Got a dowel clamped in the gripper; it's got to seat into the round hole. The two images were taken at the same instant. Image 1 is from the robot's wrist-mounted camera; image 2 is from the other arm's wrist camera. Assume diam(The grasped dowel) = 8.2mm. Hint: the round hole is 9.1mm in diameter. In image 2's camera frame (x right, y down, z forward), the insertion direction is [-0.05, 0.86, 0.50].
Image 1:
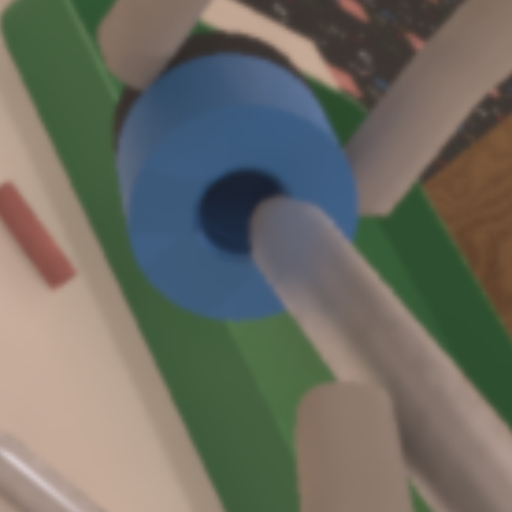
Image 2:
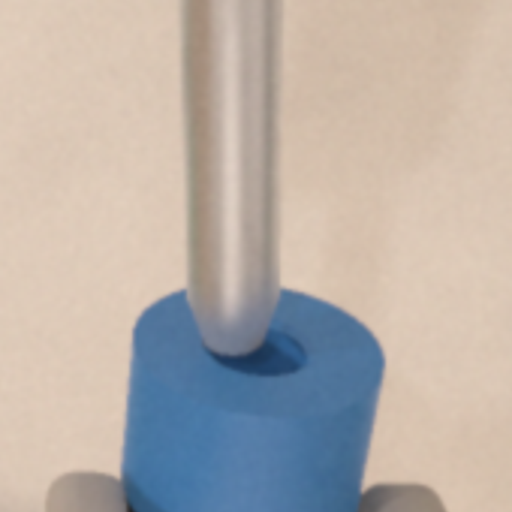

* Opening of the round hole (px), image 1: (243, 215)
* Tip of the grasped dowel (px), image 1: (277, 222)
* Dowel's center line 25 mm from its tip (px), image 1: (364, 333)
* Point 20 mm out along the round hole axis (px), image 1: (273, 304)
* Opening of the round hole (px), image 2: (258, 345)
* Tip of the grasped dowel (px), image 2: (233, 336)
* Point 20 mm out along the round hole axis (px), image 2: (286, 144)
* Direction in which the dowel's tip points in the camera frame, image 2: [0.07, 0.81, 0.58]
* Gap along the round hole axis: 1.8 mm
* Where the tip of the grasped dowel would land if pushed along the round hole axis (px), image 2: (231, 353)
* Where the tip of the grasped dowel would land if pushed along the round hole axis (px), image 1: (274, 215)
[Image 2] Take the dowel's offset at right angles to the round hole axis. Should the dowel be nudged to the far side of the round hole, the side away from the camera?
Yes
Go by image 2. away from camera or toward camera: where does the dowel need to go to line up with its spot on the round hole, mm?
away from camera, 2.0 mm
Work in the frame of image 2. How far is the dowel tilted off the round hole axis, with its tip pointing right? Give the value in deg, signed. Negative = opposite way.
6
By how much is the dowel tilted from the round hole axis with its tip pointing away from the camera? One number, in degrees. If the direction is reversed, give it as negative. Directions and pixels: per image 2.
6
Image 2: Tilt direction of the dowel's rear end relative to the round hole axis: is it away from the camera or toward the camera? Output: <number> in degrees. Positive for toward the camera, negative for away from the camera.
6
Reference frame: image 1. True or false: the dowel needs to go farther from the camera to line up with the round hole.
False
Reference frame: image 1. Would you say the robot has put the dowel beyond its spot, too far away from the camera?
Yes
